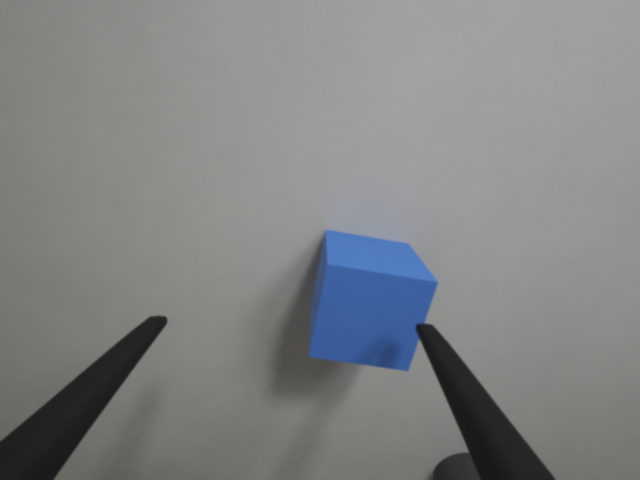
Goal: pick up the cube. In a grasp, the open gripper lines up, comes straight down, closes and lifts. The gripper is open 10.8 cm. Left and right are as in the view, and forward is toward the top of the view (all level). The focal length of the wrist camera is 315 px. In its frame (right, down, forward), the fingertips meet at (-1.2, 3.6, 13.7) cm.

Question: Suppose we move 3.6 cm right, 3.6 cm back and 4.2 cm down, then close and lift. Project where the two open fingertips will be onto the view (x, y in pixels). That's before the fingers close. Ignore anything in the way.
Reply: (269, 331) and (449, 337)

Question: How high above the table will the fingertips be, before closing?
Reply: 2.4 cm

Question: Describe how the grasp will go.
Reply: It slips out as the fingers close.
